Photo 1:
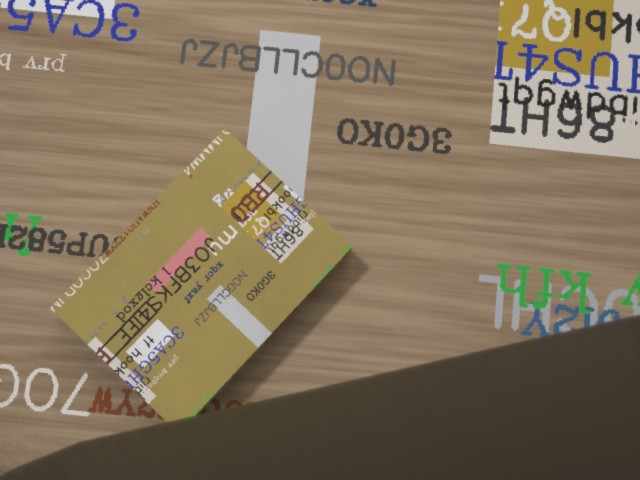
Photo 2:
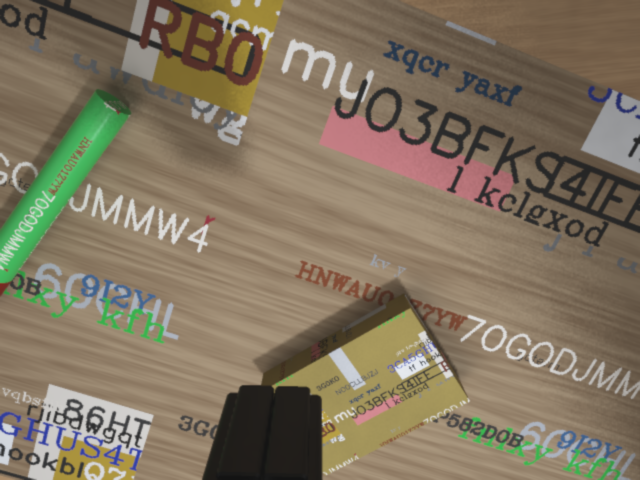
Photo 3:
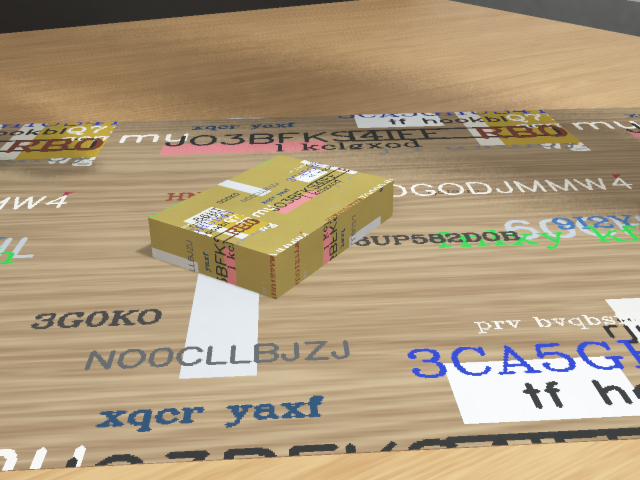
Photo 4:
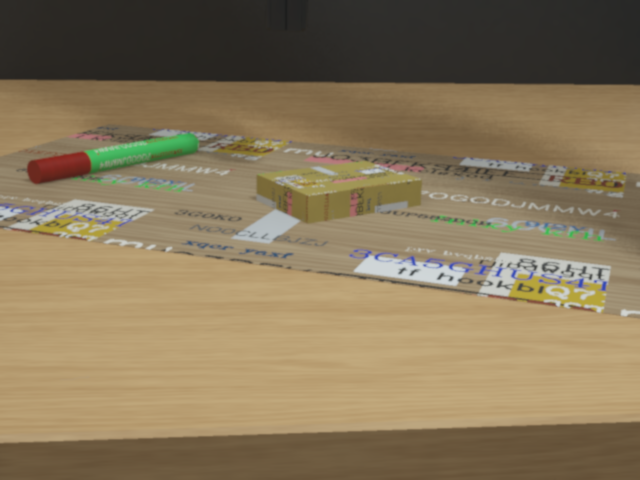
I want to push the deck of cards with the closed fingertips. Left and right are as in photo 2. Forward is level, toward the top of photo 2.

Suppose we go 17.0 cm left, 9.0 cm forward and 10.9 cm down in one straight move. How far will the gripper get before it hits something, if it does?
About 20.5 cm
